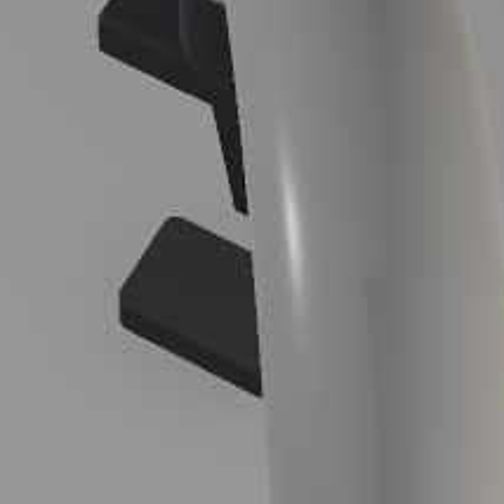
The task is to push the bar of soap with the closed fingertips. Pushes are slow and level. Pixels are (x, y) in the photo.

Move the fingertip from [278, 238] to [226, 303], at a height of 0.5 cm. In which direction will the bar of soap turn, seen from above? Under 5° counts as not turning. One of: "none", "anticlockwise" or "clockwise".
none
